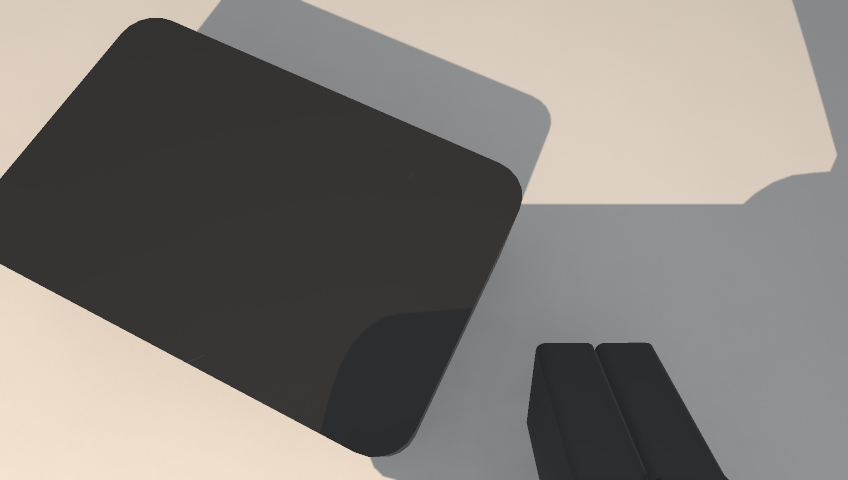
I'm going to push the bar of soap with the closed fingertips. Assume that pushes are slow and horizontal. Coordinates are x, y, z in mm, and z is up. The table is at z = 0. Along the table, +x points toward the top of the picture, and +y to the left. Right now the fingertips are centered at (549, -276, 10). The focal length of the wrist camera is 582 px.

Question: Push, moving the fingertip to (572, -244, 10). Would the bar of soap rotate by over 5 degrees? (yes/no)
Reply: yes

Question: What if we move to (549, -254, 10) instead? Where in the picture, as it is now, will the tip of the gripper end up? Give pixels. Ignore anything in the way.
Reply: (465, 385)

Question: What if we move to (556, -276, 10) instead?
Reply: (582, 345)
